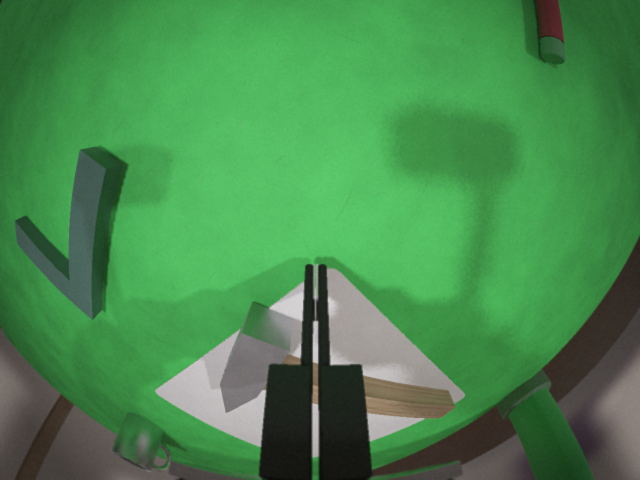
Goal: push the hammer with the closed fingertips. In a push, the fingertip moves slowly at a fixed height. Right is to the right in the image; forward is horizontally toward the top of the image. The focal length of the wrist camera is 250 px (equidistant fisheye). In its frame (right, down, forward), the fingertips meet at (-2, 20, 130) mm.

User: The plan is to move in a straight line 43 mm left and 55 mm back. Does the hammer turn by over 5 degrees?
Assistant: Yes.

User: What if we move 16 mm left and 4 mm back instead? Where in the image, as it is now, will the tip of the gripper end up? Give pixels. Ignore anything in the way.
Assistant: (285, 283)

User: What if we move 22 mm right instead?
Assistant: (358, 276)
